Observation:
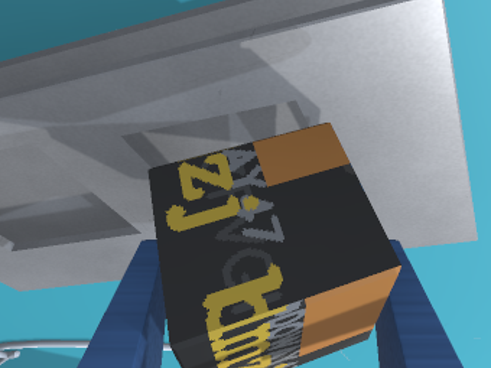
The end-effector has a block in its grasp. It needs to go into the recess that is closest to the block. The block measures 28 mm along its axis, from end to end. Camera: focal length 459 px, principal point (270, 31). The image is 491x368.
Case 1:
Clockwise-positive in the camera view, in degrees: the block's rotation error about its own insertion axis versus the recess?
20°
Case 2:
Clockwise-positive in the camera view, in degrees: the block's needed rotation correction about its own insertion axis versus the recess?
-20°
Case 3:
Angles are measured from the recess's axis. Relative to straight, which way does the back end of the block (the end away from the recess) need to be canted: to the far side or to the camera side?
Far side
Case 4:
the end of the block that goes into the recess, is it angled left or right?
left
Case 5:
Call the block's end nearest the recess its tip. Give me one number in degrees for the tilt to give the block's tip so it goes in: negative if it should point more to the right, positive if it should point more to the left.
-19°
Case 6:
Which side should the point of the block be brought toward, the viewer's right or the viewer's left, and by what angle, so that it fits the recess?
The viewer's right, 19°
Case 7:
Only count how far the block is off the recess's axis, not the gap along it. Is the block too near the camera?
Yes
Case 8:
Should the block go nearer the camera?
No
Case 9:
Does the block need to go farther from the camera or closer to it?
Farther from the camera, by 4 mm.
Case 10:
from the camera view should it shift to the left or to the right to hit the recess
to the left
